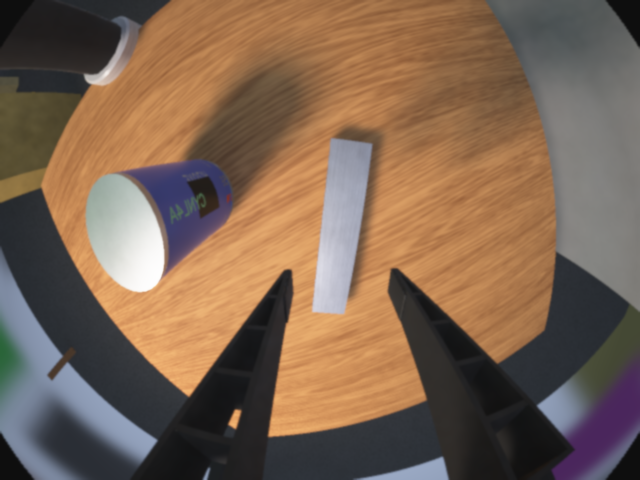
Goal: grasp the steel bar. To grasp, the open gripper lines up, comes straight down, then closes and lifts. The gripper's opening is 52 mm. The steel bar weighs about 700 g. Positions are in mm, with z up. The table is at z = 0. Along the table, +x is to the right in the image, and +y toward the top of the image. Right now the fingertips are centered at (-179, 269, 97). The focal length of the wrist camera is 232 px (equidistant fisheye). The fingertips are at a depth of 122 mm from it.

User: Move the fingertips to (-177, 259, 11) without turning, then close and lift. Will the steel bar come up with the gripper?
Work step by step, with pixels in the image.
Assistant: Open fingertips: (307, 240) and (365, 240)
Their height above the table: 11 mm
Way in: clear.
The fingers overlap it by 6 mm from their tips.
Width at the pads: 34 mm
Once gripped, the pads press on it about 5° from head-on.
Weight: about 700 g
Center of mass: (338, 234), 5 mm horizontally from the middle of where it's gripped
The pads can hold that.
Answer: Yes.
